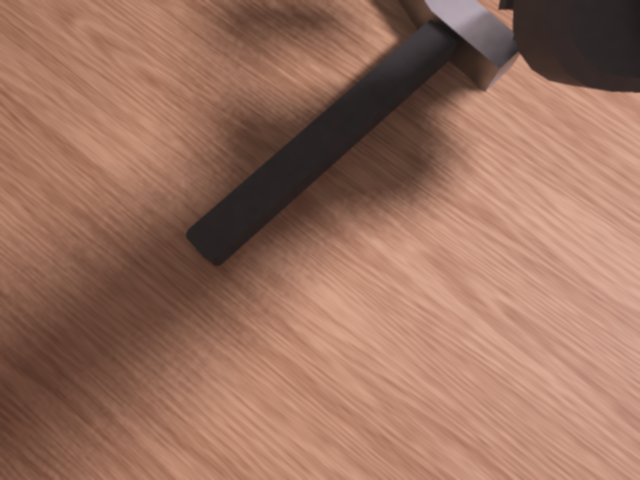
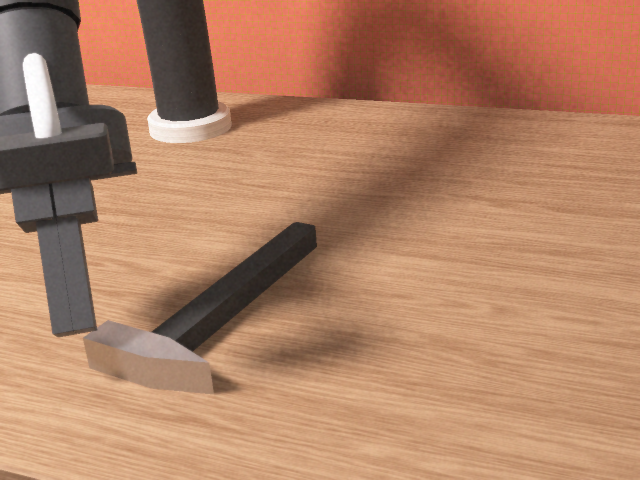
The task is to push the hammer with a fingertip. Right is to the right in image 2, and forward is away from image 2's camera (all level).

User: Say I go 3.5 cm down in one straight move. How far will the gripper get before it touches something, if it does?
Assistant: About 0.4 cm
